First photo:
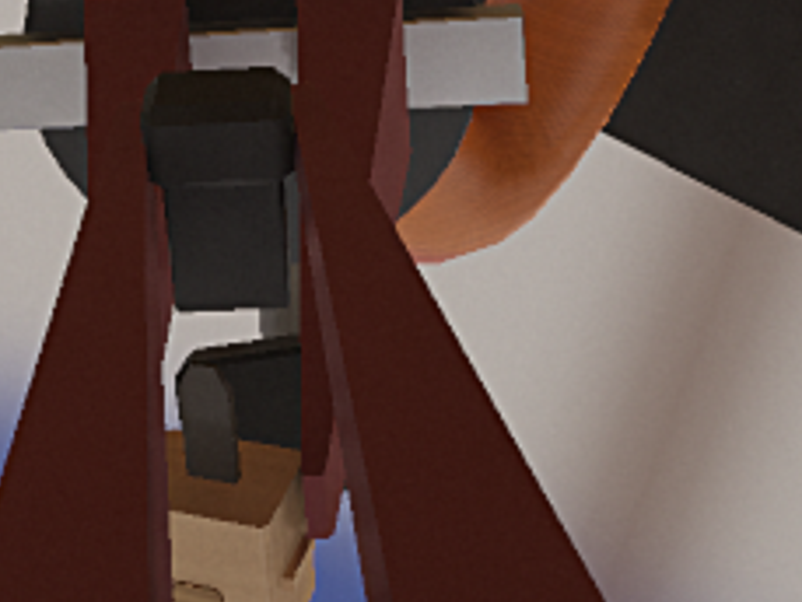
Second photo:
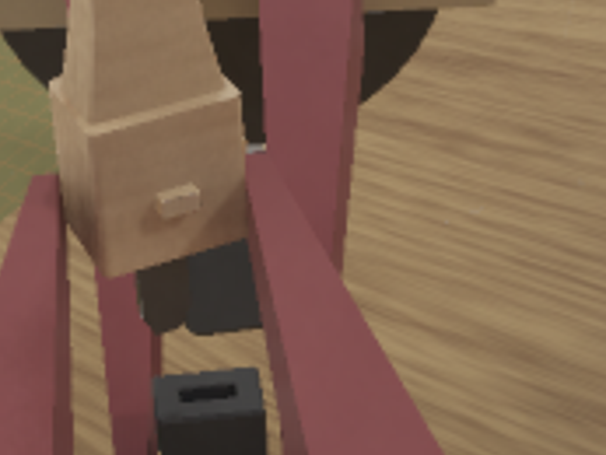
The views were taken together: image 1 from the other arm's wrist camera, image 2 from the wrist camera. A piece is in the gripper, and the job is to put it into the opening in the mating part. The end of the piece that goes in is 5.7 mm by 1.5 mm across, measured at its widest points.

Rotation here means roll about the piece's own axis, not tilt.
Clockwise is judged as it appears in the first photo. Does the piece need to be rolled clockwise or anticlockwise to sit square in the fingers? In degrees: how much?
anticlockwise, 19 deg

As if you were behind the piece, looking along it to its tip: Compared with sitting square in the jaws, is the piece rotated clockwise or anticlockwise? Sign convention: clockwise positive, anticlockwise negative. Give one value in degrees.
-19

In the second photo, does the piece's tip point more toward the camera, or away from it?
away

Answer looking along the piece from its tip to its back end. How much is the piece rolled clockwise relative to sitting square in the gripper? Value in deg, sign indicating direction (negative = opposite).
+19
